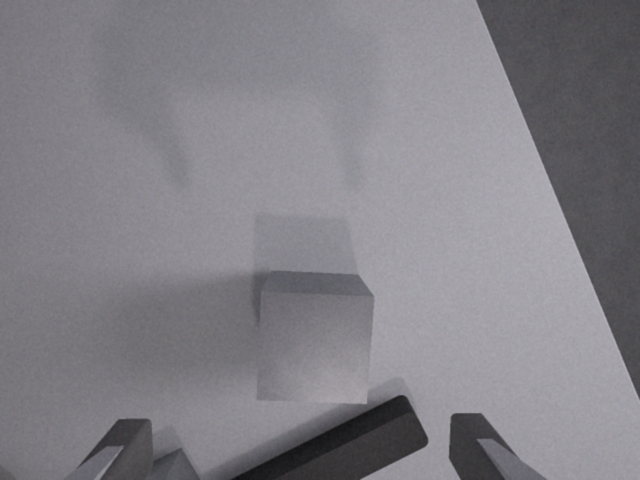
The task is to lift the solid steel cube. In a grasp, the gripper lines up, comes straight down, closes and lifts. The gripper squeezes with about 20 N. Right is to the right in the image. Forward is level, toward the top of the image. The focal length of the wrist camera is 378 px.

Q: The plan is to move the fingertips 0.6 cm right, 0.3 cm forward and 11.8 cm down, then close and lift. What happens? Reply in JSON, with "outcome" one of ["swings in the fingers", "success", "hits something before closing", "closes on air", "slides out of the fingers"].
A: {"outcome": "success"}

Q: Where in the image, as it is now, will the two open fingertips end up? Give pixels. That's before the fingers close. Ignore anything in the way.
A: (239, 315) and (386, 314)
